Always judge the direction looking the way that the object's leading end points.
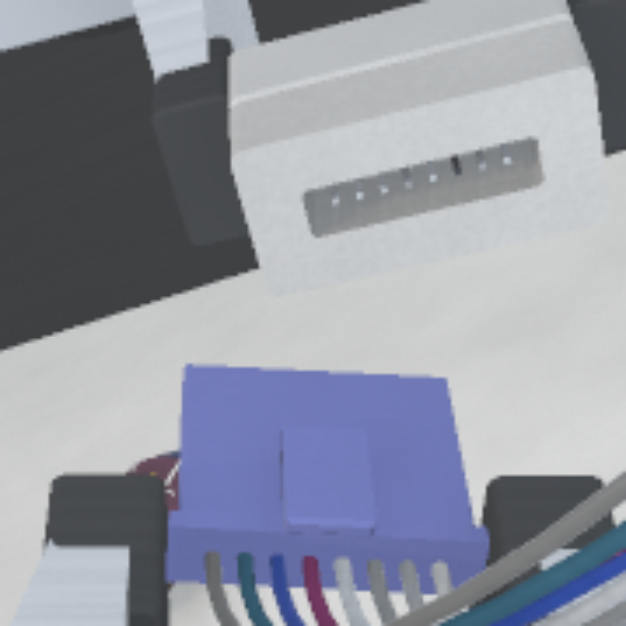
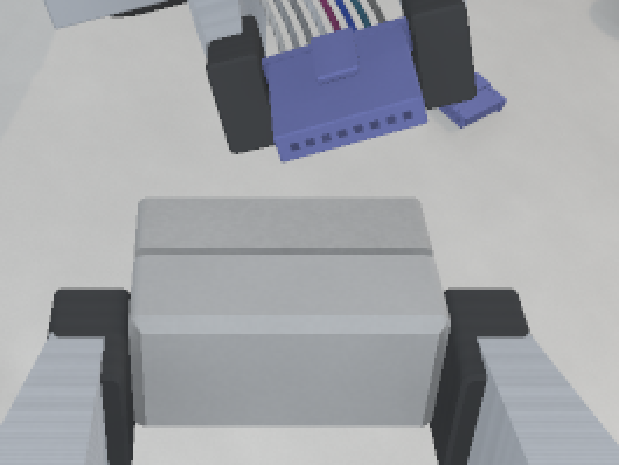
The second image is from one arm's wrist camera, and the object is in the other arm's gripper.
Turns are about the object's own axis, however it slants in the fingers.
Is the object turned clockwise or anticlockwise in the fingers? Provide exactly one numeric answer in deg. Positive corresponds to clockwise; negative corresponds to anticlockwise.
3

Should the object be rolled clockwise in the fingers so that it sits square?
No
